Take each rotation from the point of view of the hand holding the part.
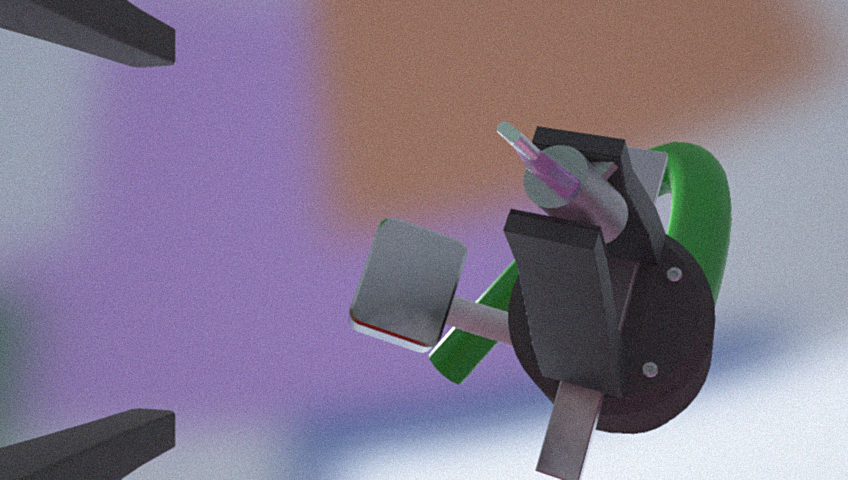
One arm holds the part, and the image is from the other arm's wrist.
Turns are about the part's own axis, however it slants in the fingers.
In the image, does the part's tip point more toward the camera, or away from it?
Toward
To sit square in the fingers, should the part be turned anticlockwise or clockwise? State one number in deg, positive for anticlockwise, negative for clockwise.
-30.5
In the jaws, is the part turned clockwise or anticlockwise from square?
Anticlockwise
